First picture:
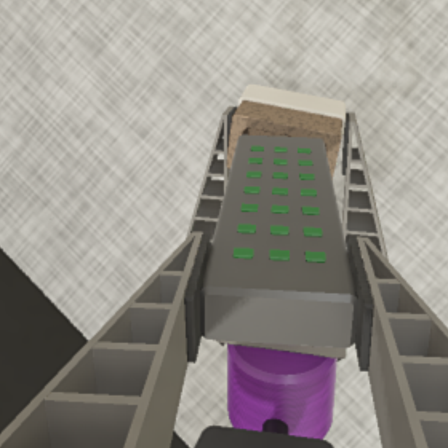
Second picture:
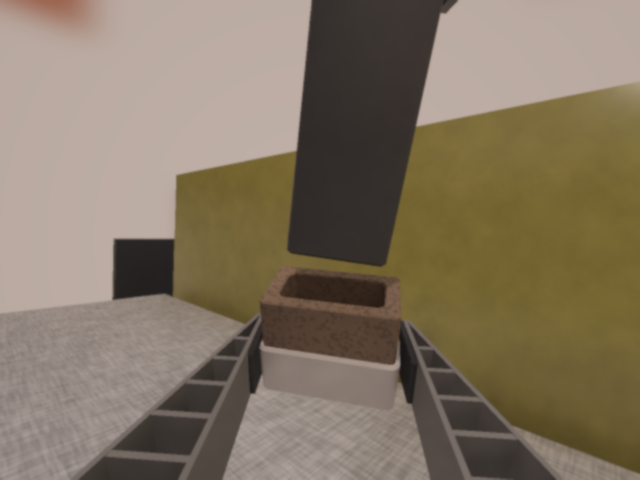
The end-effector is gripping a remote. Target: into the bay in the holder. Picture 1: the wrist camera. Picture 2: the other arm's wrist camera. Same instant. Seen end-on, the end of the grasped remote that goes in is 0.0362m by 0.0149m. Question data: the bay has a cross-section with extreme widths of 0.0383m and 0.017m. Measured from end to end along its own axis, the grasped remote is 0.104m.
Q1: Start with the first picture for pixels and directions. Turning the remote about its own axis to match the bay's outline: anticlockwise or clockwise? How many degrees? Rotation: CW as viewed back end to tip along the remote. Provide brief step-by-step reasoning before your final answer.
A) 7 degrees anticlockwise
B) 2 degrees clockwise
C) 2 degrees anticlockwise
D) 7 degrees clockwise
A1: Across its tip, its midline runs from [240, 150] to [320, 153]
Matched to the bay, that would run from [240, 145] to [319, 158]
So it's rolled about 7° anticlockwise
So: D

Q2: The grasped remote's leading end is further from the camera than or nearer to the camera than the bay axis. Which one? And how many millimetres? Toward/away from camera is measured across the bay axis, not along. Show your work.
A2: The first picture: tip at [280, 151], bay at [281, 152]
The second picture: tip at [336, 253], bay at [333, 288]
Let g be the gap along the axis, d the offset away from the first picture's camera, and s the offset to the right in the first picture
s ≈ -0.7 mm
In the first picture it looks -0.1 mm out along the axis: 0.45 g + 0.89 d = -0.1
In the second picture it looks 13.0 mm out along the axis: 0.85 g - 0.51 d - 0.13 s = 13.0
Solving: g = 11.6 mm, d = -6.0 mm
So: nearer, 6.0 mm

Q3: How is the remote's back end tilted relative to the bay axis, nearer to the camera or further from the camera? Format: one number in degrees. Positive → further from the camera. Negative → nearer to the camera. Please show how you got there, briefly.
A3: Tip at [280, 151]
50 mm back along its center line: [279, 208]
If it were straight, that would be at [260, 216]
The difference has a component of 12.3 px nearer to the camera
At about 2.55 px/mm, that's 12.3 / 2.55 = 4.8 mm
Its back end leans asin(4.8 / 50) = 6° that way, so its tip points further from the camera
So: -6

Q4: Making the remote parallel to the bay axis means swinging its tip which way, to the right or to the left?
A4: right
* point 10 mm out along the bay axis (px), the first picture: [278, 162]
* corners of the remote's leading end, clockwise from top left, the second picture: [294, 241], [379, 254], [382, 267], [289, 253]
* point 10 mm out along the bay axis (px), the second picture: [333, 264]
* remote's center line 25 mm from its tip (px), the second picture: [346, 188]
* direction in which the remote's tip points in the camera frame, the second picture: [-0.13, 0.93, 0.34]
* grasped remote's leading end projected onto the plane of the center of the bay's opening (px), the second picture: [335, 280]
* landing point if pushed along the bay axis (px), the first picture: [283, 140]
